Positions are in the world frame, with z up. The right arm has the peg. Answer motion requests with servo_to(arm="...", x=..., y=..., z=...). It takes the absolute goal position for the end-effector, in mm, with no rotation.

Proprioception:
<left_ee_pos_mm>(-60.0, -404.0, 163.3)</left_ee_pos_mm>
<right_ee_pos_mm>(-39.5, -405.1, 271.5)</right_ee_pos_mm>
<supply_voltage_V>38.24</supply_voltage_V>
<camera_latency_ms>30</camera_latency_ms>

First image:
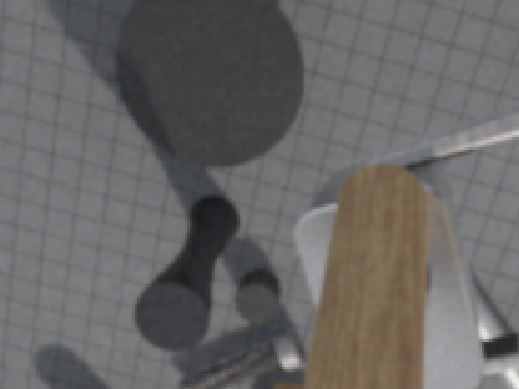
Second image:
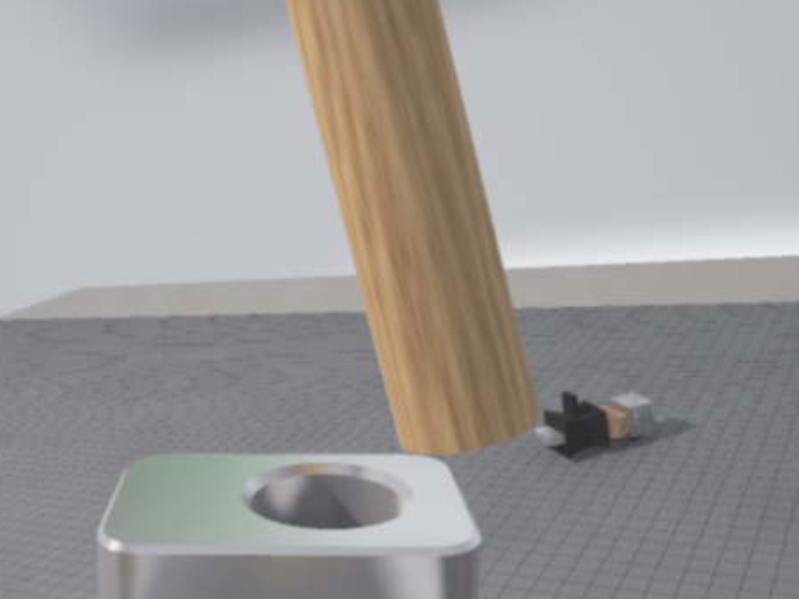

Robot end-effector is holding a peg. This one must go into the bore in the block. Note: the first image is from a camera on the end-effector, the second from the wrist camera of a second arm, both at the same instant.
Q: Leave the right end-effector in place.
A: servo_to(arm="right", x=-39.5, y=-405.1, z=271.5)
